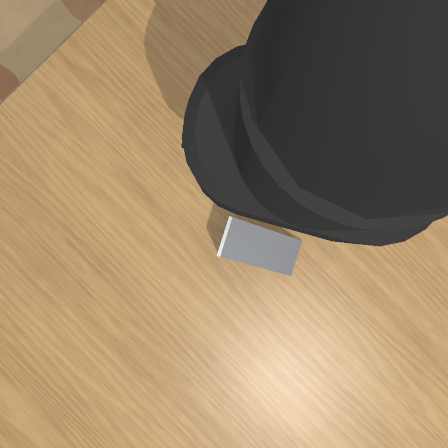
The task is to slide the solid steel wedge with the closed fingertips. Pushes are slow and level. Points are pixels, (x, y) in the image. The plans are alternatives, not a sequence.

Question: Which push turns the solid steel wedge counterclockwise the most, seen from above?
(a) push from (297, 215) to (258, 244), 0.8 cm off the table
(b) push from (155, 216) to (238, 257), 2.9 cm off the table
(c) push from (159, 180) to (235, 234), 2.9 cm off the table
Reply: (b)

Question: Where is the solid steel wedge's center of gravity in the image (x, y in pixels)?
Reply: (250, 244)

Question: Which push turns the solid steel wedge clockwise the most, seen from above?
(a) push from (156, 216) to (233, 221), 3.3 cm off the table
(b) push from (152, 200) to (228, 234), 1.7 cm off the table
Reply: (a)
